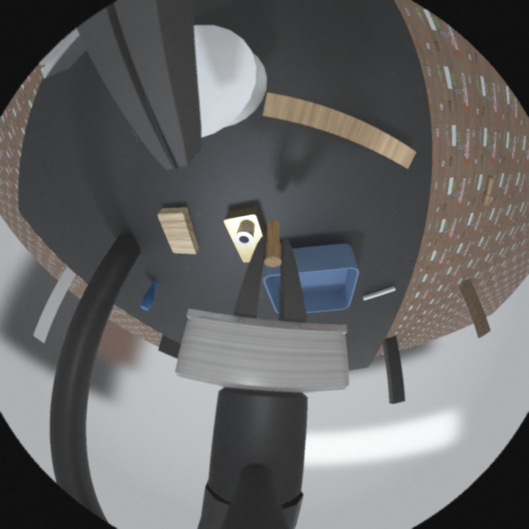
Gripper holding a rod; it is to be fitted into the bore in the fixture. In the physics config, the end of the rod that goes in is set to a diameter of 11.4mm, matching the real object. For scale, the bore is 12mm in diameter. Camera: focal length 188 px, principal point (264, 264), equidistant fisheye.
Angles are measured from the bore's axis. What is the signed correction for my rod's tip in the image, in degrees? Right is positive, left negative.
3°
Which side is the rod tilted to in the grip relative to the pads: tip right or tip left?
Left
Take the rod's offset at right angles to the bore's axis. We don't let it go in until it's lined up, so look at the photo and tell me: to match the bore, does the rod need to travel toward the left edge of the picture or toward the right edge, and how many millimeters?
Toward the left edge, 27.5 mm
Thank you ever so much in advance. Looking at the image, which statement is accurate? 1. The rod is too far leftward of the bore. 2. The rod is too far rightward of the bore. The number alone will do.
2
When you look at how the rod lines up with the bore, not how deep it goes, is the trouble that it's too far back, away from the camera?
No
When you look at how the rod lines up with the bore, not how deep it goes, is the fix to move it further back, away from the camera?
Yes
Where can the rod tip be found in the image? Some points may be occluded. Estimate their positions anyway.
(273, 223)
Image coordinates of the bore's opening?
(244, 239)
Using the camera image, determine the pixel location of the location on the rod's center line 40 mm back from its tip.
(272, 256)
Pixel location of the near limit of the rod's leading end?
(274, 219)
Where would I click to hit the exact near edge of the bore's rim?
(244, 235)
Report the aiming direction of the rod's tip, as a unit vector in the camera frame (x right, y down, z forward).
[0.04, -0.83, 0.56]
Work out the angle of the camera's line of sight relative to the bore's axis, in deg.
43 deg
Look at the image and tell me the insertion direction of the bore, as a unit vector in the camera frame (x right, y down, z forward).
[0.07, -0.76, 0.65]
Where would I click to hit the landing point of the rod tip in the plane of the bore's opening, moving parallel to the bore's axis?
(273, 221)
